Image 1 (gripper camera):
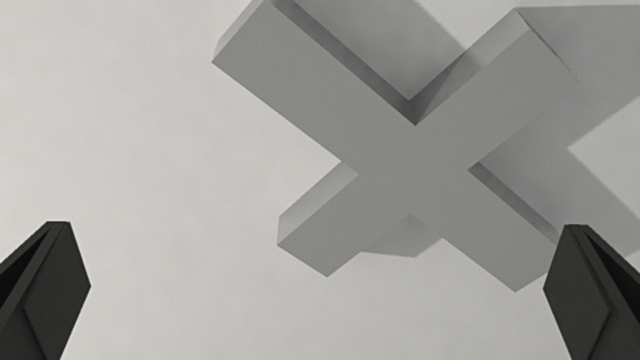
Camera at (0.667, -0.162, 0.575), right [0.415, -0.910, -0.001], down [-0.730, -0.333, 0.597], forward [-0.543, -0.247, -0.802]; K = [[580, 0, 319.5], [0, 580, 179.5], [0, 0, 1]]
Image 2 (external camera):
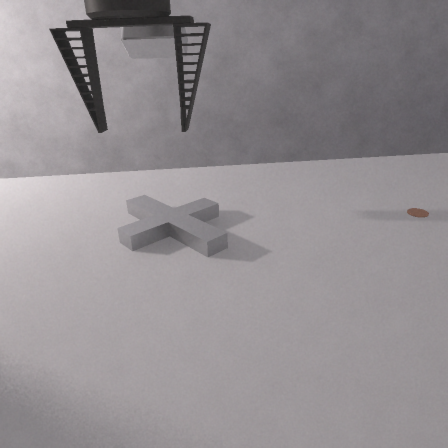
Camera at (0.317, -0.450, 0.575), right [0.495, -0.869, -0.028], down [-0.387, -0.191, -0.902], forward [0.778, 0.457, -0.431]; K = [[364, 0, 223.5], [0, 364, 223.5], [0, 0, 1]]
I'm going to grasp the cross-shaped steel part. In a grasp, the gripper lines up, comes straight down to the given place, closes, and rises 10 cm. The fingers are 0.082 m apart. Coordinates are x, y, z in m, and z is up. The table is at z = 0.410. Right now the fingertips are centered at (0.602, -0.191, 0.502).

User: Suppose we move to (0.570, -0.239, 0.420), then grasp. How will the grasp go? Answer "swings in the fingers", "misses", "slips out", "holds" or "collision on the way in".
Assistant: holds
